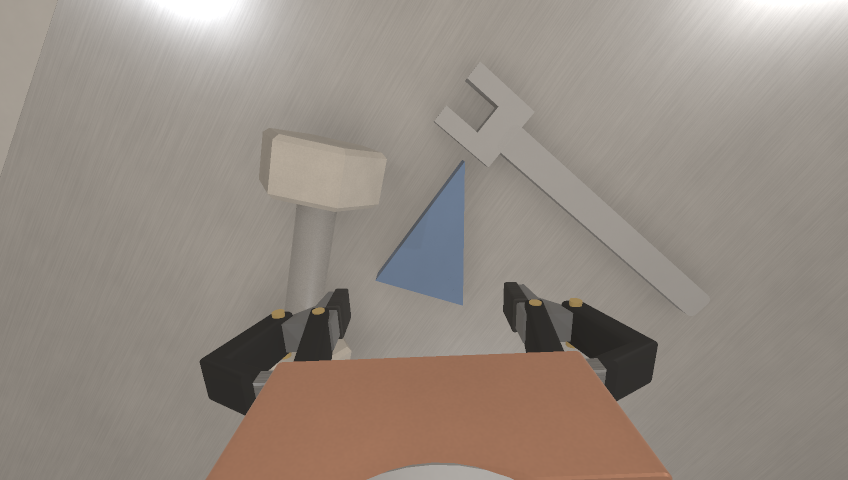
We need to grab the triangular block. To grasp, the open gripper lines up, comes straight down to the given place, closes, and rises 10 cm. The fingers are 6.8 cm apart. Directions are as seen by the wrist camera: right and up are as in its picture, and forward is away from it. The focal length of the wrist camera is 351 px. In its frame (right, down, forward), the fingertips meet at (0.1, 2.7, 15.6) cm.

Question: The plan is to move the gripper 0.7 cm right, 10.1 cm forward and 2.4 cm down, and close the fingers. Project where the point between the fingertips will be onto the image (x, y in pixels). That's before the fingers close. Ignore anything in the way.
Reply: (434, 309)

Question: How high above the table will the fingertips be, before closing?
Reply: 1.3 cm

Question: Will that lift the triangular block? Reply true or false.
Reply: false

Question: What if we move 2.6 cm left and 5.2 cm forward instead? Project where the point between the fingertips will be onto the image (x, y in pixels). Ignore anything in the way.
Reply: (382, 285)

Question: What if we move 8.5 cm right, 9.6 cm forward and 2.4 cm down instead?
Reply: (544, 310)

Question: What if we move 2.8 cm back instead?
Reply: (427, 313)

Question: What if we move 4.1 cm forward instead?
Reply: (426, 287)

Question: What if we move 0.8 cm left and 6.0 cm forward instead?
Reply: (412, 283)

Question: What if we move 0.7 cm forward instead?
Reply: (426, 297)

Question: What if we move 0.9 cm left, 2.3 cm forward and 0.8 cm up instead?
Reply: (408, 277)

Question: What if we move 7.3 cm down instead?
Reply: (426, 464)
